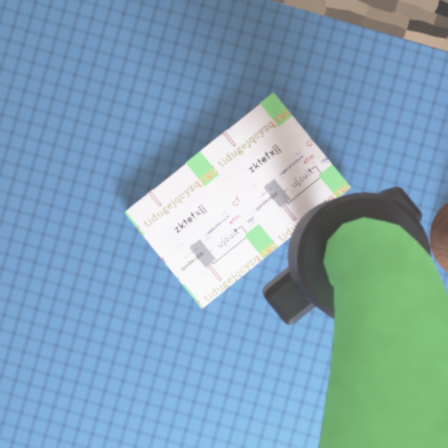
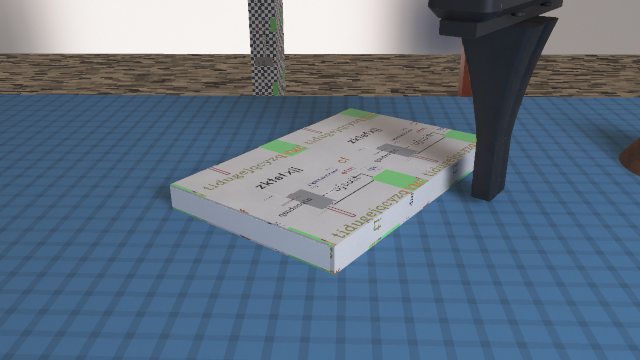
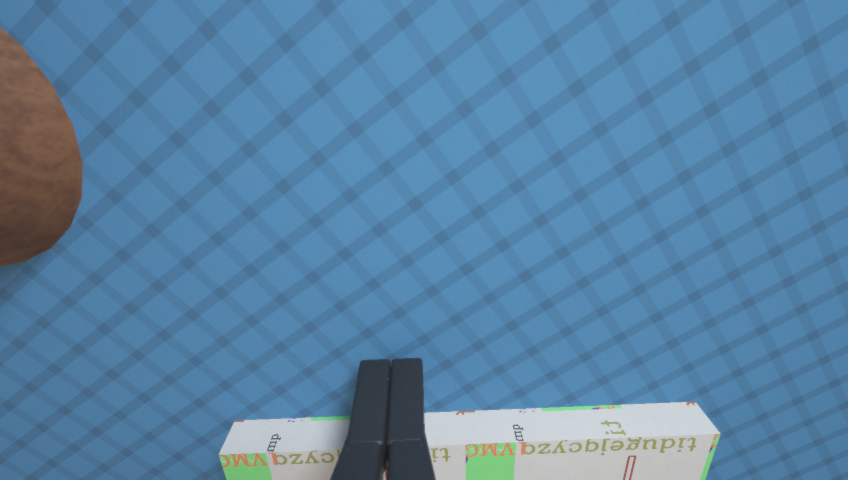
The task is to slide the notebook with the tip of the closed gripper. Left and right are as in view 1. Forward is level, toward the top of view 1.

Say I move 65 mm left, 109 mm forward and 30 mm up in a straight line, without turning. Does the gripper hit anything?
Yes
